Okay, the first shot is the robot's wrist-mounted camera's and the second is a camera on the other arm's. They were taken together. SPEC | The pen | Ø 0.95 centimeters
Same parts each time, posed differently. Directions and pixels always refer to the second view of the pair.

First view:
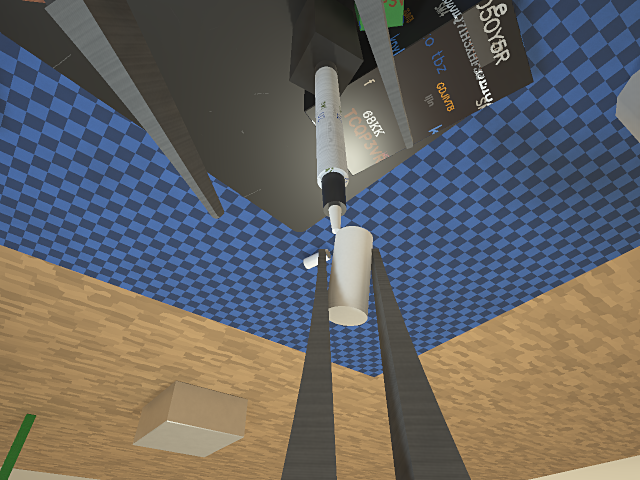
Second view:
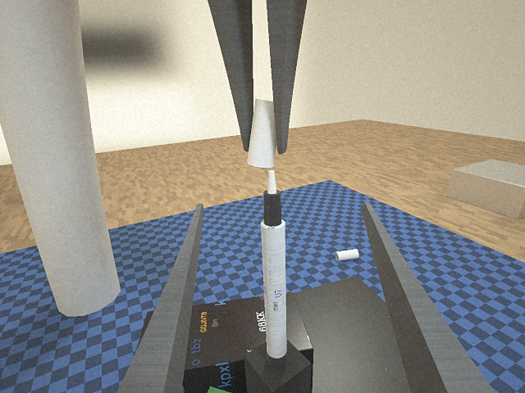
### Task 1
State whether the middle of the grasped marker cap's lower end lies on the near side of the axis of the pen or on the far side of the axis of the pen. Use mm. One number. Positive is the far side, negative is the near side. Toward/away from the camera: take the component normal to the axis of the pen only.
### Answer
3
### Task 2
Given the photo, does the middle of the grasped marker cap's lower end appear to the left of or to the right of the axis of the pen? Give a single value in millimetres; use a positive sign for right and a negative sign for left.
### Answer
-5
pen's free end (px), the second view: (271, 170)
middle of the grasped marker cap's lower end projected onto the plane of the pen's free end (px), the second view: (260, 169)

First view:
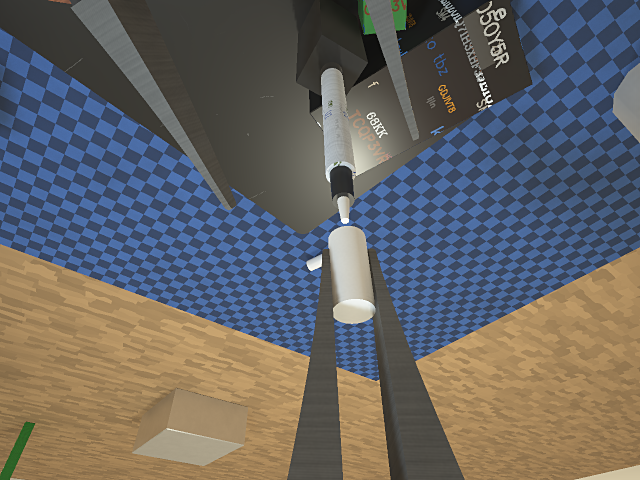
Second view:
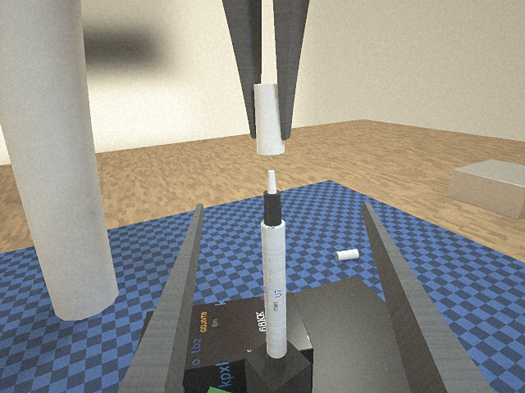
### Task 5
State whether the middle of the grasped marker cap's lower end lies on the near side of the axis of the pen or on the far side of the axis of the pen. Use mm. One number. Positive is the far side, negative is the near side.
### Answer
0
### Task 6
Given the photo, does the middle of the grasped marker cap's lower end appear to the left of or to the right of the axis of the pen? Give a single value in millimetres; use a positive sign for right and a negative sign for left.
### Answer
0
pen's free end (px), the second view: (271, 170)
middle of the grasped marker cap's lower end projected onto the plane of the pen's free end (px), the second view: (271, 170)
